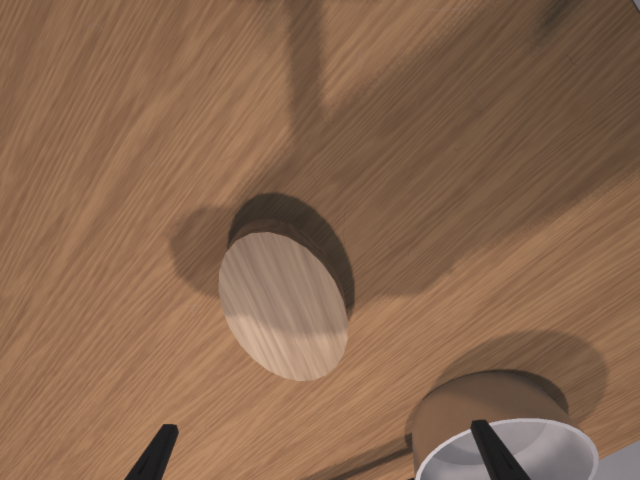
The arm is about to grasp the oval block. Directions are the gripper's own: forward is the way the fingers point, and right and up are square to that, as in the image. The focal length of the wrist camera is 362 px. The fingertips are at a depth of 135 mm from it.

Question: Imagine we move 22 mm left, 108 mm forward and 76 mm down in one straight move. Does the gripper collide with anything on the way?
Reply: No.
